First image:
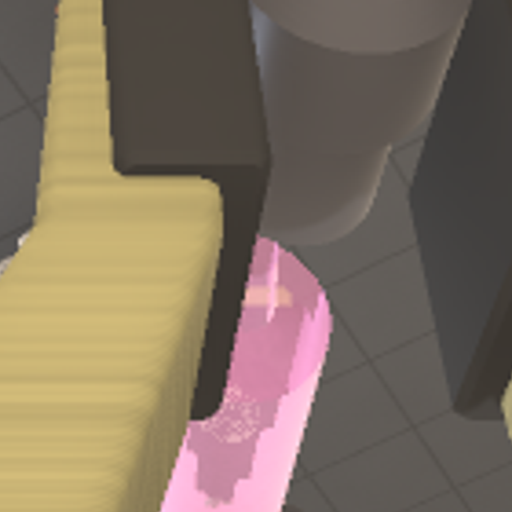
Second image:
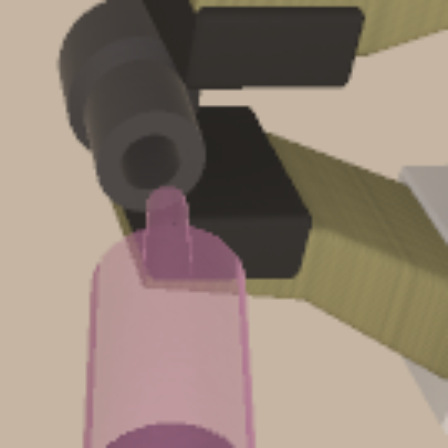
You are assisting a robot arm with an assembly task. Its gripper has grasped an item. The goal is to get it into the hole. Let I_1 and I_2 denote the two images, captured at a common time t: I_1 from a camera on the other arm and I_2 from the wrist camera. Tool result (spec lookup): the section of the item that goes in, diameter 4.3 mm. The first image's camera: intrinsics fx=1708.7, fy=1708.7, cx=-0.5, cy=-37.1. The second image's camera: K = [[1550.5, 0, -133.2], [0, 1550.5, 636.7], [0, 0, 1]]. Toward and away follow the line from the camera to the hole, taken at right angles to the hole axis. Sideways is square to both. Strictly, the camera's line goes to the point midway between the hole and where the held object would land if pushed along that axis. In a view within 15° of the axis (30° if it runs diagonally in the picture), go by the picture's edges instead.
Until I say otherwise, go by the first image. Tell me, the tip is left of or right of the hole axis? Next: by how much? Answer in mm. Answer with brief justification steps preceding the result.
Tip at (253, 252), hole at (293, 175)
Gap along the axis ≈ 10.0 mm
Pushed straight in, it lands at (273, 173)
Its miss has a component of 20.2 px left
Scale that way ≈ 15.97 px/mm
Offset = 20.2 / 15.97 = 1.3 mm
Answer: 1.3 mm left
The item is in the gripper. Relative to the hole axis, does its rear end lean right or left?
right
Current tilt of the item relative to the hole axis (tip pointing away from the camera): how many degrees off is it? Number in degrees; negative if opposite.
-8
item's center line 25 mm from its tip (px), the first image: (235, 371)
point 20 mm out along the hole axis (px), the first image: (254, 322)
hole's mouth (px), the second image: (150, 162)
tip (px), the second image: (166, 203)
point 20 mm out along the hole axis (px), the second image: (182, 276)
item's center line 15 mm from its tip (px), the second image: (167, 305)
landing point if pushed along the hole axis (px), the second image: (151, 149)
